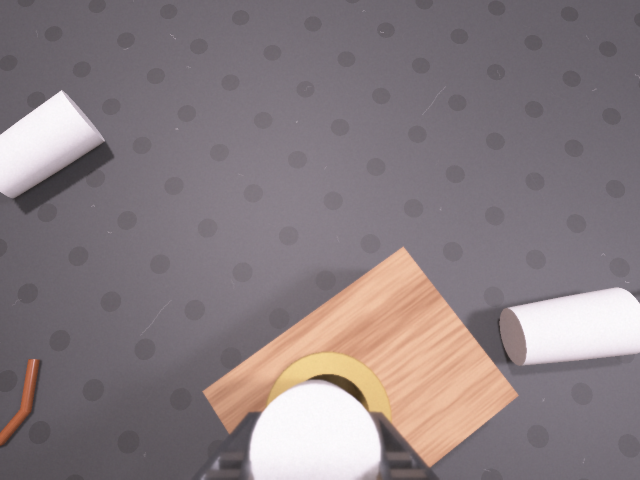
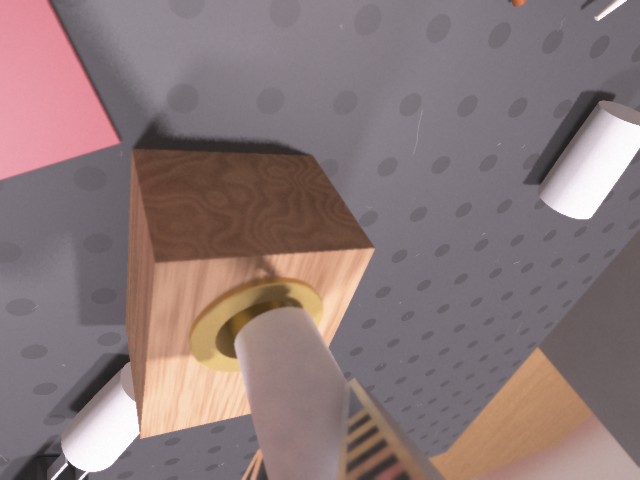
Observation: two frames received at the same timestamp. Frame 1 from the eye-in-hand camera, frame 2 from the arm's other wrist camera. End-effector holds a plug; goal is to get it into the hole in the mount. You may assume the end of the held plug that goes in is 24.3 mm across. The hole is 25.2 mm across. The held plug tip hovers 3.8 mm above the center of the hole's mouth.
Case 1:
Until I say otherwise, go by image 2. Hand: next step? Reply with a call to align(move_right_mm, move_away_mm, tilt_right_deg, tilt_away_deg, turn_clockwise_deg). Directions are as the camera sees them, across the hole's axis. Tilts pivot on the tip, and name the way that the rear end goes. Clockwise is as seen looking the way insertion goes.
align(-3.3, 1.9, 0, 0, 0)

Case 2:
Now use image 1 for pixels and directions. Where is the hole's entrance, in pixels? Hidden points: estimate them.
(328, 417)

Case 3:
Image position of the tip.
(315, 419)

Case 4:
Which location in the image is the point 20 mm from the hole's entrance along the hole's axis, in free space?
(330, 428)

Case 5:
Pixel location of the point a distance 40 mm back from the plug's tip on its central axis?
(315, 447)

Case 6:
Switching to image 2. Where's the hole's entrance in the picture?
(260, 331)

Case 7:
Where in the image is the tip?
(274, 334)

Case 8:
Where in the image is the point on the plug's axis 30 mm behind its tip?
(315, 438)

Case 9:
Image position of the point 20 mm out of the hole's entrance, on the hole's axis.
(283, 394)

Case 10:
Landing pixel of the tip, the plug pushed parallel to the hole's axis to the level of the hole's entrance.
(270, 323)

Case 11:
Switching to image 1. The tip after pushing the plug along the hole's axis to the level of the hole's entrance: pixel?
(315, 417)
